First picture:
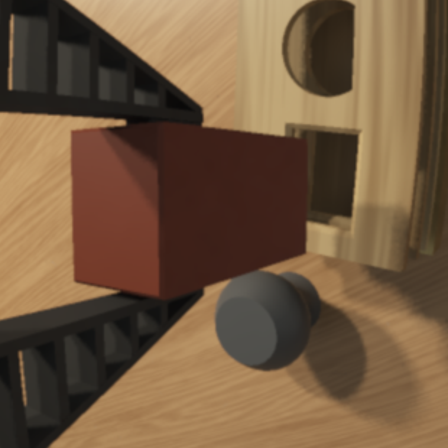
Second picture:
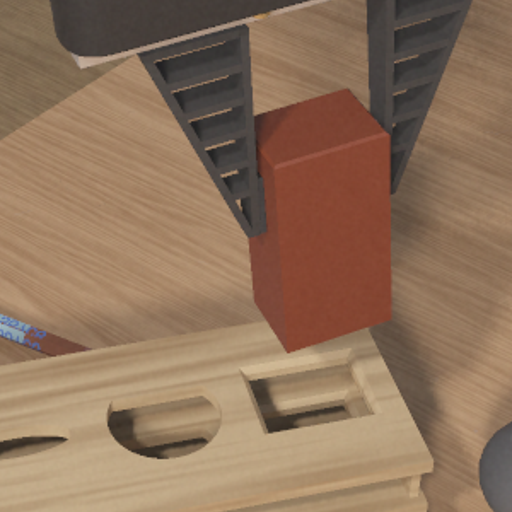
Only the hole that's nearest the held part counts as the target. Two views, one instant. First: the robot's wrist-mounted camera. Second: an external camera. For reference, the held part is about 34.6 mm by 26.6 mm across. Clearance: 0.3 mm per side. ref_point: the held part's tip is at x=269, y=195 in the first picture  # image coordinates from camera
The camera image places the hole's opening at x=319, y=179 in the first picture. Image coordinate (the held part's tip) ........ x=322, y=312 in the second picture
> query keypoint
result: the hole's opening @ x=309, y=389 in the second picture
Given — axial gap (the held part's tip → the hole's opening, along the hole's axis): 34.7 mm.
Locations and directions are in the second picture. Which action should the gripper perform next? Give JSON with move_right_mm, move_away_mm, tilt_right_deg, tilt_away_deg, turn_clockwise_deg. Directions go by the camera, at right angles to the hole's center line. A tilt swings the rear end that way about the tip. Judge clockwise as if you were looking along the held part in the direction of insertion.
{"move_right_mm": -2.4, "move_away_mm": 0.6, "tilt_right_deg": 5, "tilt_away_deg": 0, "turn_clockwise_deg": 7}
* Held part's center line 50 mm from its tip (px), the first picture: x=171, y=204
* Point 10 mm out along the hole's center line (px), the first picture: x=307, y=181
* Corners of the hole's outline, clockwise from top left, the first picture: x=289, y=128, x=357, y=134, x=348, y=232, x=283, y=219
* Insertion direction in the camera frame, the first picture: [0.63, -0.15, 0.76]
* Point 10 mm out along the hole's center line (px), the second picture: x=310, y=367
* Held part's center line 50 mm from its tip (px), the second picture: x=315, y=183
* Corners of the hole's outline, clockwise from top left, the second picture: x=246, y=370, x=347, y=352, x=374, y=409, x=268, y=429
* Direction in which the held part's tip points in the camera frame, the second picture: [0.11, 0.77, 0.63]
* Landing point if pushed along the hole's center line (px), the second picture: x=316, y=391
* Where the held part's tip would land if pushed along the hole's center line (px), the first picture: x=315, y=184
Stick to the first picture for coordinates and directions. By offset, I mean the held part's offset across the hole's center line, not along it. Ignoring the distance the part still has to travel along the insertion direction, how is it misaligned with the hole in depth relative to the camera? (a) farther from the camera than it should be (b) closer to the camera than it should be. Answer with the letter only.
a
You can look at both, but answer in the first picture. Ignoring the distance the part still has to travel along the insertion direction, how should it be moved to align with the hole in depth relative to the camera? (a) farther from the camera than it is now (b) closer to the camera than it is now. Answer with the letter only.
b
